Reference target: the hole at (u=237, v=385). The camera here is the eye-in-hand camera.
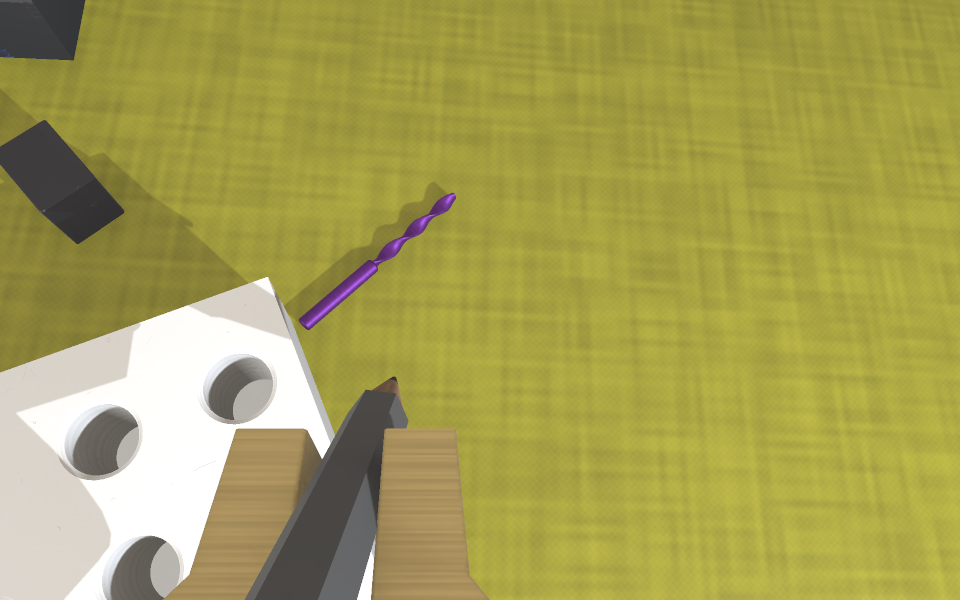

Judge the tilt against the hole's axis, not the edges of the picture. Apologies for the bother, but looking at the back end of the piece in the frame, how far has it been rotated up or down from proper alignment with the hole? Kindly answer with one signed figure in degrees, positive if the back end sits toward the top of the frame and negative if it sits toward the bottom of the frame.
-29°
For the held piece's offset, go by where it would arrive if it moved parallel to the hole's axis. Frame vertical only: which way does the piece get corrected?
Toward the bottom
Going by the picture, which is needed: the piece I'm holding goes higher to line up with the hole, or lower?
lower
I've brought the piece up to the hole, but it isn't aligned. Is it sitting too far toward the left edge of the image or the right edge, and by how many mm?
The right edge, 32.8 mm
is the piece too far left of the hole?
no
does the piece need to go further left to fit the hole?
yes
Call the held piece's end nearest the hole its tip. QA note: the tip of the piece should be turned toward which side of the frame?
Left
